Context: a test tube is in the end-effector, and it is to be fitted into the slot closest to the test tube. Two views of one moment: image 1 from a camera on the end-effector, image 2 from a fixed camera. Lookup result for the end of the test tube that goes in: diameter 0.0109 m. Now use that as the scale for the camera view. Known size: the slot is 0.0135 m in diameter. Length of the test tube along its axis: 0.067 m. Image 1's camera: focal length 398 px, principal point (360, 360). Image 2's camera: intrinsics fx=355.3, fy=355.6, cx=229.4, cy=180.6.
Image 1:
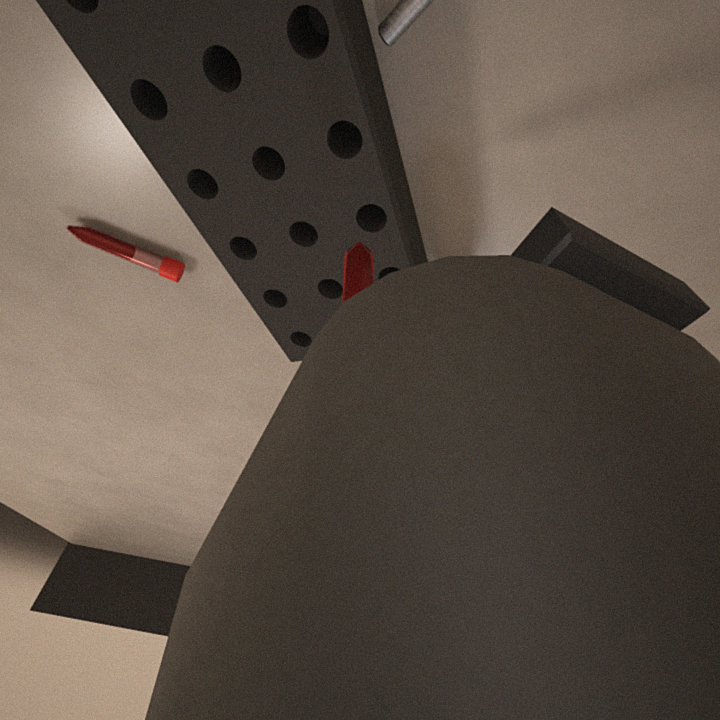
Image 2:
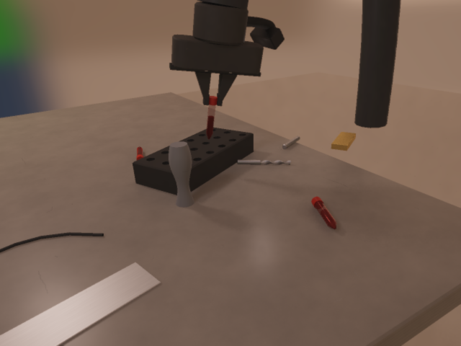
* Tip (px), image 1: (358, 244)
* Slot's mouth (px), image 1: (371, 218)
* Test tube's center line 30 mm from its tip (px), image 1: (358, 289)
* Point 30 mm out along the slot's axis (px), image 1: (361, 261)
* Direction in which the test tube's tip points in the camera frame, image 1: [0.00, -0.71, 0.70]
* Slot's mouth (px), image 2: (210, 152)
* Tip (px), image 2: (208, 139)
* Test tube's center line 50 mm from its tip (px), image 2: (211, 108)
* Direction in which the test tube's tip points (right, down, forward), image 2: [-0.12, 0.87, 0.47]
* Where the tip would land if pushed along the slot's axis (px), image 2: (209, 151)
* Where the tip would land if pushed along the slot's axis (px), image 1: (366, 216)
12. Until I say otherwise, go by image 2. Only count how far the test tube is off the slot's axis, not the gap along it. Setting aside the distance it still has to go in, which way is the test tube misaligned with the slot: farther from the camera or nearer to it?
Farther
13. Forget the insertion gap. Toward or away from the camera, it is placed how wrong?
Too far away from the camera
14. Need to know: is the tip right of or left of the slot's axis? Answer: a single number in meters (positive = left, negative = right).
0.0006
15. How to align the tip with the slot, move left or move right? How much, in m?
Right, 0.0006 m
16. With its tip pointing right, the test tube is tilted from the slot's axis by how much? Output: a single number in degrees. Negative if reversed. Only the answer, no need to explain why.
-9.1
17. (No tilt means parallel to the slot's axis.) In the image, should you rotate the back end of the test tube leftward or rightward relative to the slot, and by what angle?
Leftward, 9.1°
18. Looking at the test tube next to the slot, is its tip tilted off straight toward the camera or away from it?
Its tip is tilted off away from the camera.
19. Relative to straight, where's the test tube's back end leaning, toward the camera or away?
It's leaning toward the camera.
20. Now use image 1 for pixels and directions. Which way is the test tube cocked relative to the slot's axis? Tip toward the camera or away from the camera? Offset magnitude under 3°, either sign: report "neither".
Away
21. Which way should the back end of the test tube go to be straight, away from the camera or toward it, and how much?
Away from the camera, 7.0 degrees.
